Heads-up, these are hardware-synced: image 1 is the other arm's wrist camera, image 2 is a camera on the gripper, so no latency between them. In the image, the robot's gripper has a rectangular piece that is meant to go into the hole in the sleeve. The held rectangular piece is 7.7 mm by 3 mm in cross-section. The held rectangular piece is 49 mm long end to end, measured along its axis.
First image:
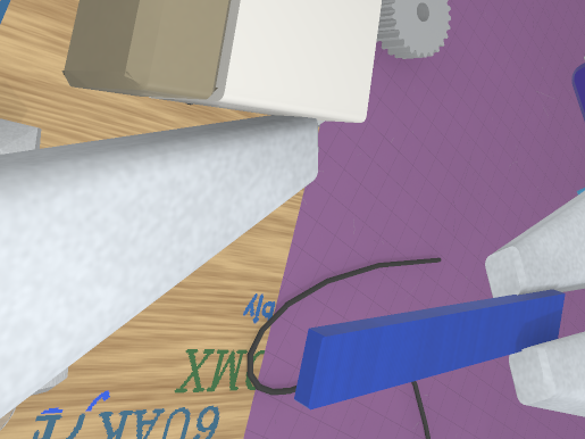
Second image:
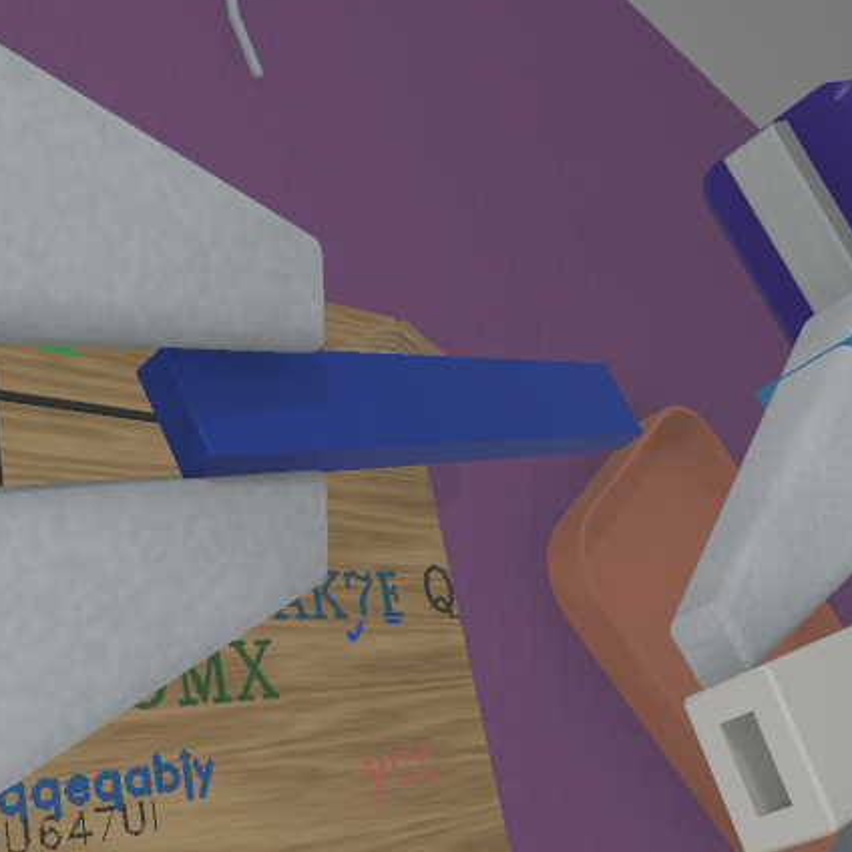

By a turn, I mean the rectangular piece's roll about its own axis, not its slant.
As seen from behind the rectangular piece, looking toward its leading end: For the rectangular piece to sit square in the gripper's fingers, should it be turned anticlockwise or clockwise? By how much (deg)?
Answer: Clockwise, 32°

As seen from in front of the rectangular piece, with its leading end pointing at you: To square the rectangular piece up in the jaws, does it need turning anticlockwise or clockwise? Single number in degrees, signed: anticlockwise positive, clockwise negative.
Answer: 32
